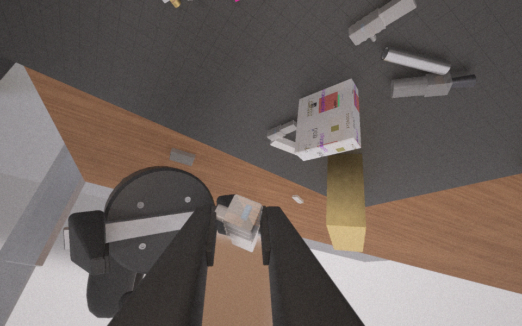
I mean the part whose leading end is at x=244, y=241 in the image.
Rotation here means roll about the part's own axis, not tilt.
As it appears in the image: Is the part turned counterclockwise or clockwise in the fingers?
clockwise

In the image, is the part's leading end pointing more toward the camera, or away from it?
away

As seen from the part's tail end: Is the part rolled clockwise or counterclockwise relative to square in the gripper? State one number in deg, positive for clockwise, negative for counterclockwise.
24

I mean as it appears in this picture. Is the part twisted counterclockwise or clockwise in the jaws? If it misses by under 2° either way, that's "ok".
clockwise

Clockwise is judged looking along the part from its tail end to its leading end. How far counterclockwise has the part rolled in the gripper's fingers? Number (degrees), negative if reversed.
-24
